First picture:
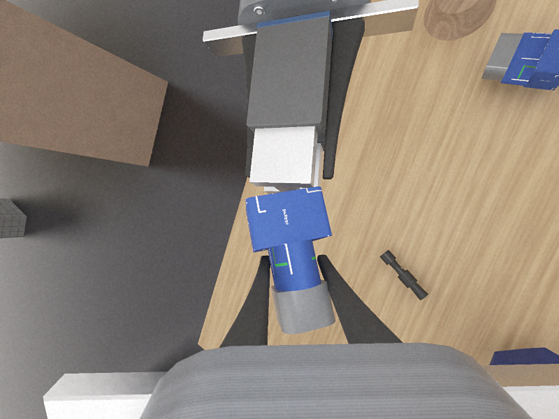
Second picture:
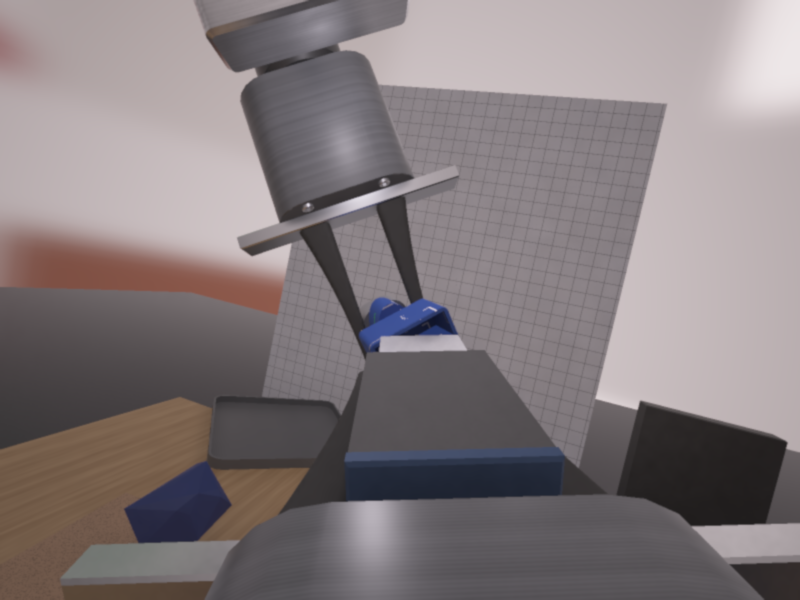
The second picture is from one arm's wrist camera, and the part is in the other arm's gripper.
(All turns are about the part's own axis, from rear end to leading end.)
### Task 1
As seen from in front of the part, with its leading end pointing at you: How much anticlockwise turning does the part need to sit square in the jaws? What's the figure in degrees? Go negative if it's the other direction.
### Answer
-6
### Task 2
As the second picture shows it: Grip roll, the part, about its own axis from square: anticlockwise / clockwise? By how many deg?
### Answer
6° anticlockwise
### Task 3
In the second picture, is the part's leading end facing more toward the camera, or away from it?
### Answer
toward
